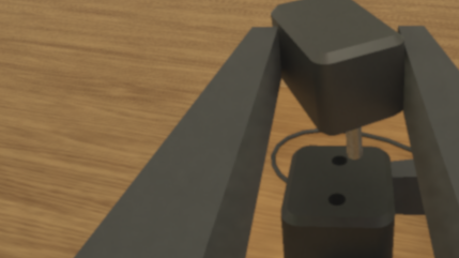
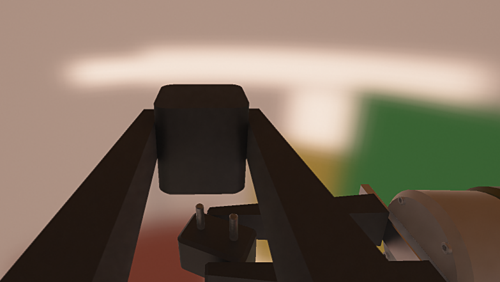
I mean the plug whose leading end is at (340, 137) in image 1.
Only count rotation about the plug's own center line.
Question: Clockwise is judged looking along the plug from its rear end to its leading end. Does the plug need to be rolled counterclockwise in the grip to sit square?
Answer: no
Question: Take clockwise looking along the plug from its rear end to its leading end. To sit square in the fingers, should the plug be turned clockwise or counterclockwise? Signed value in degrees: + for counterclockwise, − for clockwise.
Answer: -24
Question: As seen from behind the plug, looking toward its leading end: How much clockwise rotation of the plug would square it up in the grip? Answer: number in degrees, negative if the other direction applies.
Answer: 24
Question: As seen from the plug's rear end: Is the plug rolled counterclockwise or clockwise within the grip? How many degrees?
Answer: counterclockwise, 24°
